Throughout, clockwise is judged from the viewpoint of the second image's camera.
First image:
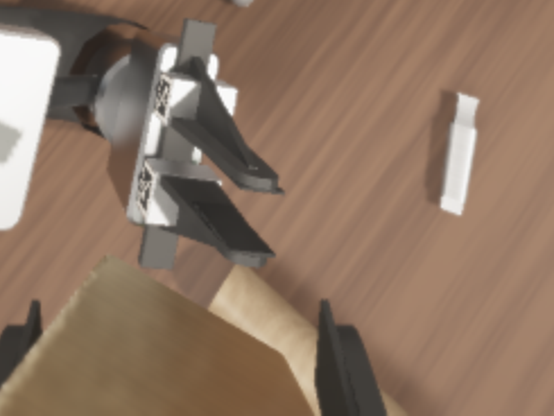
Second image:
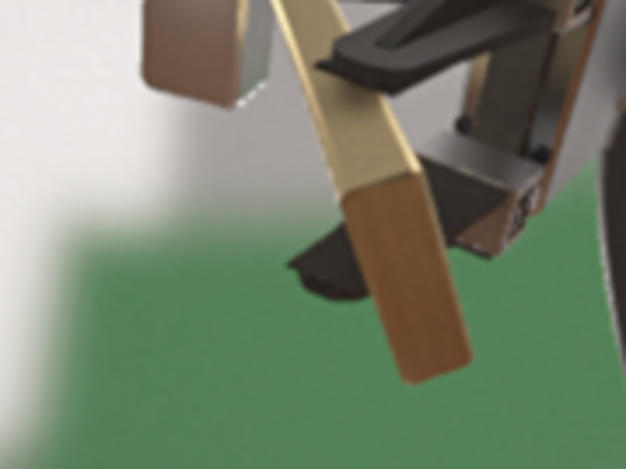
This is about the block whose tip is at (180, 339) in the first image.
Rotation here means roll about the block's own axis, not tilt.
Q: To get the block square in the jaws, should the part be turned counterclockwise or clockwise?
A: clockwise

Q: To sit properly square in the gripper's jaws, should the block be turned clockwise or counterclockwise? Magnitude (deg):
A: clockwise, 25°
